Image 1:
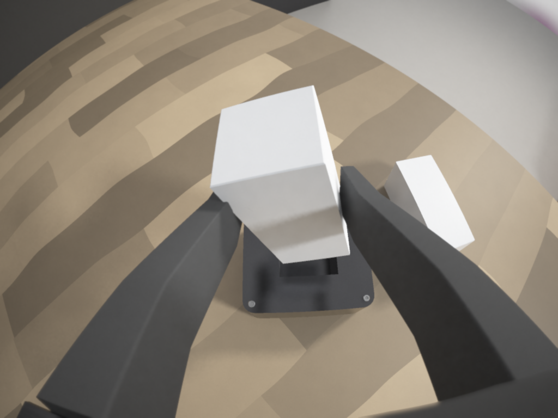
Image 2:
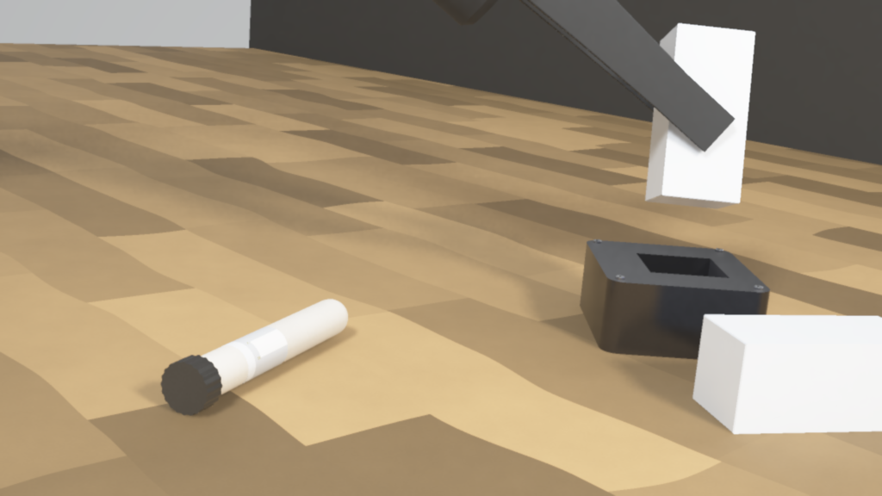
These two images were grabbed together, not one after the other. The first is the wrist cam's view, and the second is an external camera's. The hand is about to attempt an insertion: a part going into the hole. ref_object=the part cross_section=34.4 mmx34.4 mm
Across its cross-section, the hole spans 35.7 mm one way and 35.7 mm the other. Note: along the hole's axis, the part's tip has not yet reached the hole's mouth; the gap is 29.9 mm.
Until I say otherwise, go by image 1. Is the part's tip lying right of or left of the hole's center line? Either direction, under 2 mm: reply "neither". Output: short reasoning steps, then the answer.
Tip at (313, 228), hole at (307, 248)
Gap along the axis ≈ 29.9 mm
Pushed straight in, it lands at (309, 247)
Its miss has a component of 2.3 px right
Scale that way ≈ 1.61 px/mm
Offset = 2.3 / 1.61 = 1.4 mm
So: neither
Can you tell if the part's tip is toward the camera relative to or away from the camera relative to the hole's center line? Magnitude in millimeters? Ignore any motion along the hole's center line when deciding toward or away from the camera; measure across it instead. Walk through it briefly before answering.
Image 1: tip at (313, 228), hole at (307, 248)
Image 2: tip at (690, 202), hole at (681, 265)
Let g be the gap along the axis, d the offset away from image 1's camera, and s the offset to the right in image 1
s ≈ 1.4 mm
In image 1 it looks 10.6 mm out along the axis: 0.34 g + 0.94 d - 0.01 s = 10.6
In image 2 it looks 28.8 mm out along the axis: 0.97 g - 0.23 s = 28.8
Solving: g = 30.0 mm, d = 0.4 mm
So: 0.4 mm away
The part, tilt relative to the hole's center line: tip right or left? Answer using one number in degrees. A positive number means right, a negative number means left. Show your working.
Tip at (313, 228)
50 mm back along its center line: (287, 176)
If it were straight, that would be at (324, 176)
The difference has a component of 35.9 px left
At about 2.65 px/mm, that's 35.9 / 2.65 = 13.5 mm
Its upper end leans asin(13.5 / 50) = 16° that way, so its tip points right
So: 16
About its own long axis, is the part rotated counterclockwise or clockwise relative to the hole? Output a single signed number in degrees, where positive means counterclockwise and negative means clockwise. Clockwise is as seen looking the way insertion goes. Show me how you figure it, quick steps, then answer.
Across its tip, its midline runs from (282, 233) to (346, 223)
Matched to the hole, that would run from (282, 233) to (346, 223)
So it's rolled about 0°
So: 0
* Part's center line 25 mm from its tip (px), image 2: (695, 147)
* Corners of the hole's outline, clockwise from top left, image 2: (636, 253), (710, 258), (729, 278), (650, 272)
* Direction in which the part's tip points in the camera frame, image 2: [-0.10, 0.99, -0.04]
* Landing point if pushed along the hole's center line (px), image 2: (682, 266)
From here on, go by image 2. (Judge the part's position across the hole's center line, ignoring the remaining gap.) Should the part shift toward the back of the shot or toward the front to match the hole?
Toward the back
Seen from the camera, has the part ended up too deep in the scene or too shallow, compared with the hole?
Too shallow
